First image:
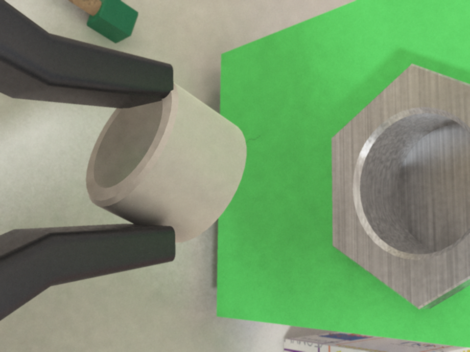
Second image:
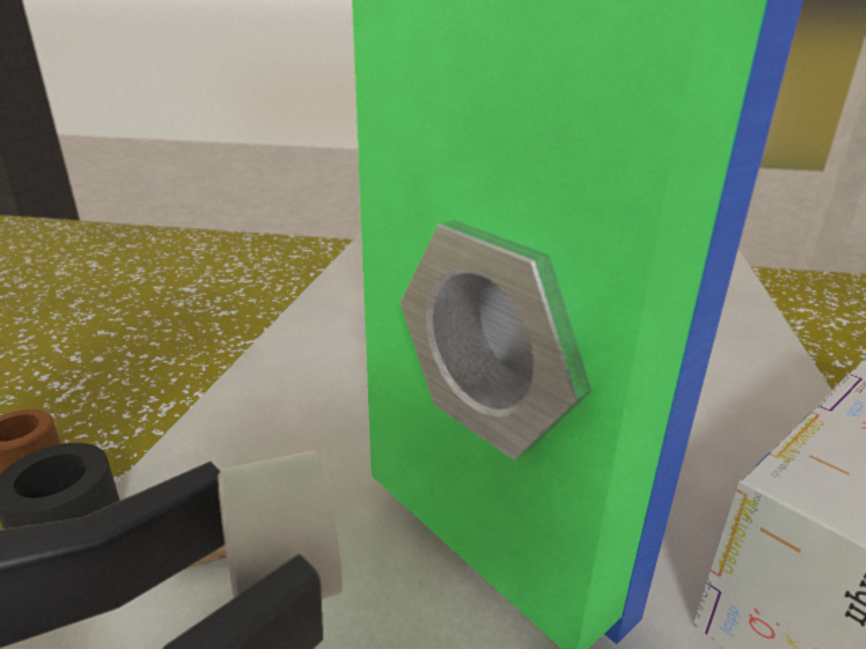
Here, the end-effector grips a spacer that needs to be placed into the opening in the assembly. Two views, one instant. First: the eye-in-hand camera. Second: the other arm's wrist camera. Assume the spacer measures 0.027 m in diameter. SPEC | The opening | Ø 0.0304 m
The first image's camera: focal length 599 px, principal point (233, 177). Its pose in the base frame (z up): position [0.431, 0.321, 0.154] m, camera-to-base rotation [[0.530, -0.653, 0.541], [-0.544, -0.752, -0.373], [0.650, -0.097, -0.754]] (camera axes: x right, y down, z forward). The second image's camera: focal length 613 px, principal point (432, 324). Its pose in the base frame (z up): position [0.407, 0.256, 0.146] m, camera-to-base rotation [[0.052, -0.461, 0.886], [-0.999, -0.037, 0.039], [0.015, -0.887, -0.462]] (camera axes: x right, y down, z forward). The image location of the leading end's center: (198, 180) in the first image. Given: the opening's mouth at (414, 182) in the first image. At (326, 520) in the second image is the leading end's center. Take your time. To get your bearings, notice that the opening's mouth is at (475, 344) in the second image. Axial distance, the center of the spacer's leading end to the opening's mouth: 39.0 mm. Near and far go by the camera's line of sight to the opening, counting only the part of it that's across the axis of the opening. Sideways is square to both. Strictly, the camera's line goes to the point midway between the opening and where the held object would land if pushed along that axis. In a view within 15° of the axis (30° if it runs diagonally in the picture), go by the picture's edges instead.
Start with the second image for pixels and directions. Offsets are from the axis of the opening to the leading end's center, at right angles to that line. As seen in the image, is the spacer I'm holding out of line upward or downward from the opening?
downward

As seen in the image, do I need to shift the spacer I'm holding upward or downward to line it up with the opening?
upward

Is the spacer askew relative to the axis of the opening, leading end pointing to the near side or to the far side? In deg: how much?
14 degrees to the near side

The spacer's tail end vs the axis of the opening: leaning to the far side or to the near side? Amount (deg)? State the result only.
14 degrees to the far side

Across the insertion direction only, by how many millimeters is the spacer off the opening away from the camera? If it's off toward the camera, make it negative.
+16 mm

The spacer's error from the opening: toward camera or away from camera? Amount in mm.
Away from camera, 16 mm.
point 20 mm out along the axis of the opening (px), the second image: (400, 376)
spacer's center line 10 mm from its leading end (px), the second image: (273, 533)
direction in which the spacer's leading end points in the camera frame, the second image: [0.94, -0.14, 0.32]
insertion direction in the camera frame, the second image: [0.76, -0.29, 0.58]
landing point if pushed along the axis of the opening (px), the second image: (473, 439)
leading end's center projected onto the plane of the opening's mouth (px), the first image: (325, 196)

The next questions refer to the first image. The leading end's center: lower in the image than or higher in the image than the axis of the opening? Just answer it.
lower

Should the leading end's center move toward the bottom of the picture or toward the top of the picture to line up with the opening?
up

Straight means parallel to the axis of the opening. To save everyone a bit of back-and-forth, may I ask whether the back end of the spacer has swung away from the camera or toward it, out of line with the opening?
Away

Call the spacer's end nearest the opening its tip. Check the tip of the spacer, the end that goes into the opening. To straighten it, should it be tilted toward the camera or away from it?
Away from it
